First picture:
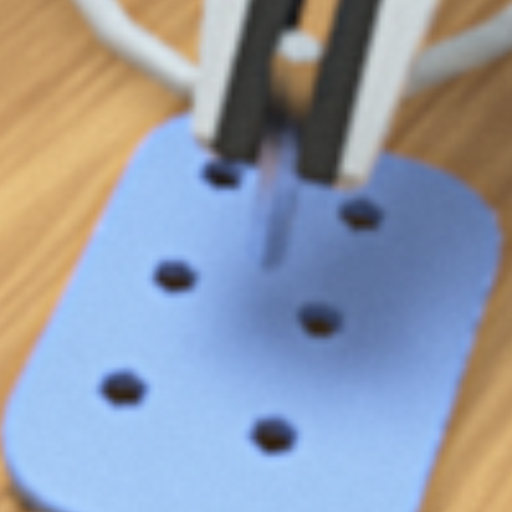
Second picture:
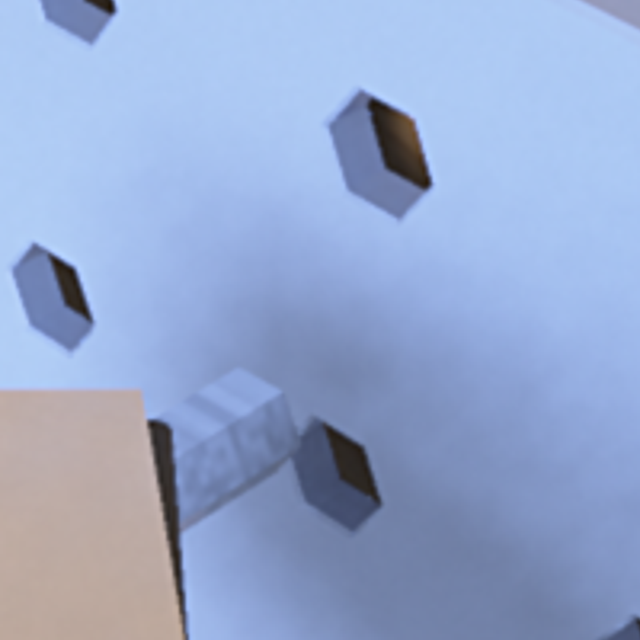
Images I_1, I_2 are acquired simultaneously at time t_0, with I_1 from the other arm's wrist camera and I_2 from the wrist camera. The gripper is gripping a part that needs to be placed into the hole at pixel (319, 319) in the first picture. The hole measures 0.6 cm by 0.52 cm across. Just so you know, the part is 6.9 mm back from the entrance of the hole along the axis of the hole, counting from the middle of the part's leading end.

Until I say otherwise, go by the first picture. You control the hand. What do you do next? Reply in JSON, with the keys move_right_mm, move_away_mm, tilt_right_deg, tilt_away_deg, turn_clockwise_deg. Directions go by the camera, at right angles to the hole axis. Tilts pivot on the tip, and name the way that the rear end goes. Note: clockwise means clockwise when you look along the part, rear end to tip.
{"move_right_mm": 7.5, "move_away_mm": -2.0, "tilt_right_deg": 0, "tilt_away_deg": 0, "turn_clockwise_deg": 3}
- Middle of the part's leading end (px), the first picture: (265, 256)
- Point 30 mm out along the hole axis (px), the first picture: (355, 135)
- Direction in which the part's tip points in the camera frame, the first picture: [-0.04, 0.63, 0.77]
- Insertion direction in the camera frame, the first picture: [-0.04, 0.63, 0.77]
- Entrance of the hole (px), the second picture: (331, 476)
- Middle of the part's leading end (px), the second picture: (262, 417)
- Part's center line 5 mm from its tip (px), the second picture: (185, 465)
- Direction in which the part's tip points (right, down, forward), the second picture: [0.72, -0.46, 0.52]
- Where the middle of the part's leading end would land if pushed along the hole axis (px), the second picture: (363, 354)
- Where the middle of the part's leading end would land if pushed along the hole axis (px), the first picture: (259, 295)
